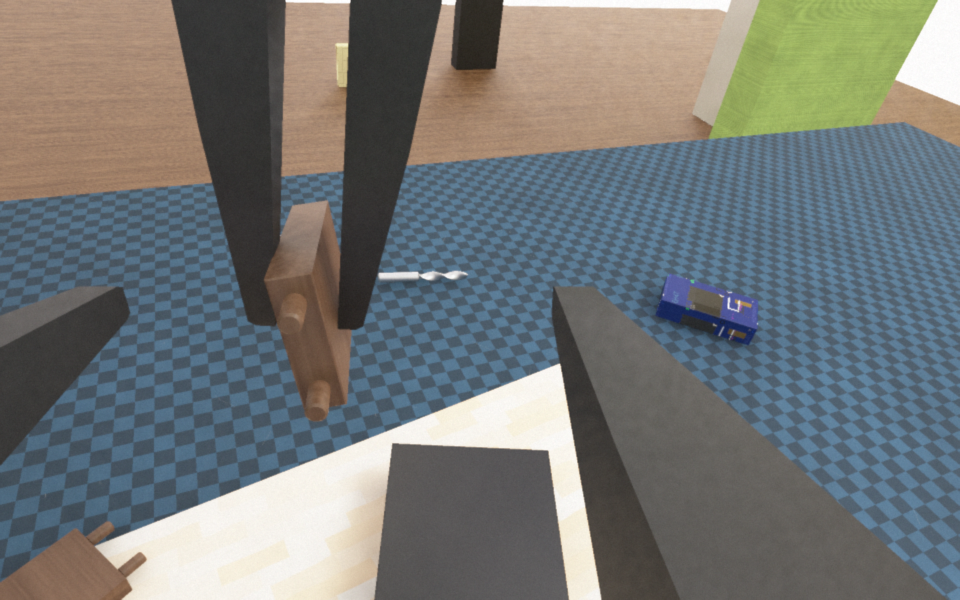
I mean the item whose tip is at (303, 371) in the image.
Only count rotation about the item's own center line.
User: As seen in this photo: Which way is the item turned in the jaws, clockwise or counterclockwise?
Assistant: counterclockwise
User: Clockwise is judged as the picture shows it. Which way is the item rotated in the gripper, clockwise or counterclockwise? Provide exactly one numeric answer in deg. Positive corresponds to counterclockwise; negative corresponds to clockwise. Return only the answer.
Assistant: 14
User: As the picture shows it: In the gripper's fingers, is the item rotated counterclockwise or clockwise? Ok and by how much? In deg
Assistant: counterclockwise, 14°
